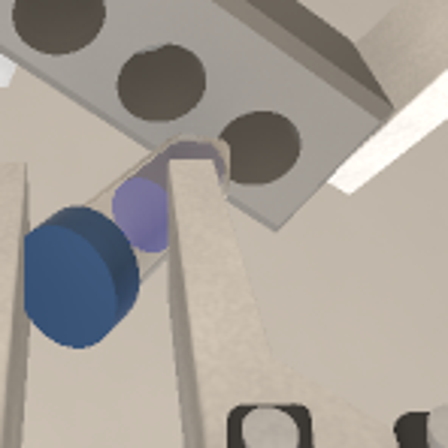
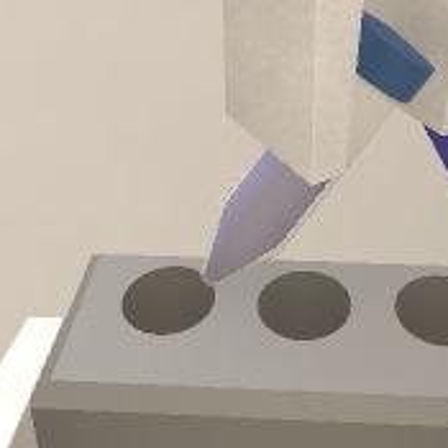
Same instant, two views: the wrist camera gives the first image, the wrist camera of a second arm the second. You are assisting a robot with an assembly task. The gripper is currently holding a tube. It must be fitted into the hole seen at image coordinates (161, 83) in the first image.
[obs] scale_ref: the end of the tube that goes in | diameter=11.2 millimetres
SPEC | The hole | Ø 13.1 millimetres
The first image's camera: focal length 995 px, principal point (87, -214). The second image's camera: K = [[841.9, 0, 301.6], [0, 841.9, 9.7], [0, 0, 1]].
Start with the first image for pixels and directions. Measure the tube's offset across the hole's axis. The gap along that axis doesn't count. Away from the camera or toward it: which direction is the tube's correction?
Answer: Toward the camera.
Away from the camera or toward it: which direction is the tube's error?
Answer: Away from the camera.
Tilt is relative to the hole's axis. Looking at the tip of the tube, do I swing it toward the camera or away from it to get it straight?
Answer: Toward
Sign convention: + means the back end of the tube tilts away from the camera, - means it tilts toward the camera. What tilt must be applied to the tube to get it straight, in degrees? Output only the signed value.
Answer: +25
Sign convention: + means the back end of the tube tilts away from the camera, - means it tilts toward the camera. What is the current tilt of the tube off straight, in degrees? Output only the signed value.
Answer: -25
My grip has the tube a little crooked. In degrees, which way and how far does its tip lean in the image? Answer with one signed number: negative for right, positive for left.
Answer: -30°
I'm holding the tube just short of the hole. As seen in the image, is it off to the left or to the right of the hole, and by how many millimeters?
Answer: To the right, 5.4 mm
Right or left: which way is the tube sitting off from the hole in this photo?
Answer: right
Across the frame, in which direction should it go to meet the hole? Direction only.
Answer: left
